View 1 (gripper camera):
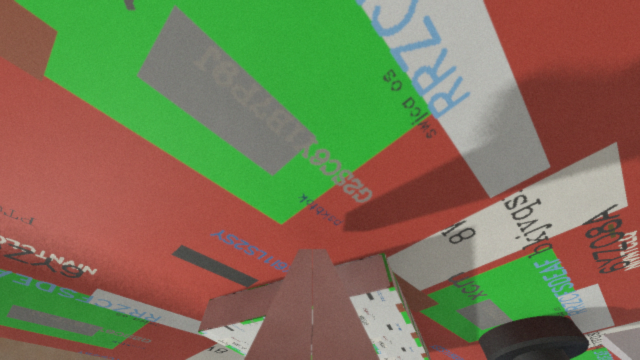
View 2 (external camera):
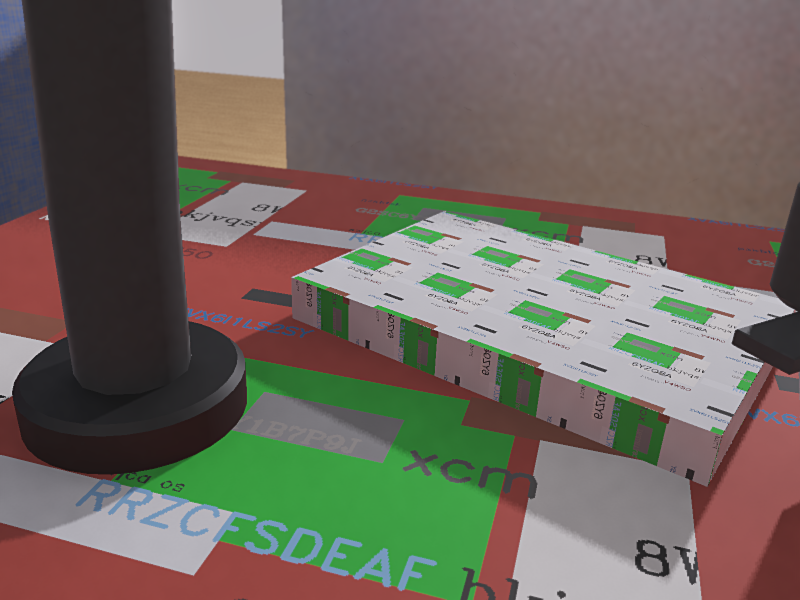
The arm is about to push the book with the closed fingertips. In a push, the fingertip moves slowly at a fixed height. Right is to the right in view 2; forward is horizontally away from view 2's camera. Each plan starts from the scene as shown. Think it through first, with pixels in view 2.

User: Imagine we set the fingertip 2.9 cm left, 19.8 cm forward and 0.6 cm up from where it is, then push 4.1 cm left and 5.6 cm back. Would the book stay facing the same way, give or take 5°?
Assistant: Center of mass: (539, 310)
Path: (618, 243) to (572, 277)
The line of the push goes through the center of mass.
That leaves almost no lever to turn it.
Answer: Yes.

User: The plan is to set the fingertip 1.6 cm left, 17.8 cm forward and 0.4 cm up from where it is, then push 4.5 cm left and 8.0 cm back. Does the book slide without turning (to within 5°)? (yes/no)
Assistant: Center of mass: (539, 310)
Path: (647, 259) to (606, 317)
Looking along the push, its line passes 3.3 cm left of the center of mass.
Pushing on the left turns it clockwise.
Answer: no
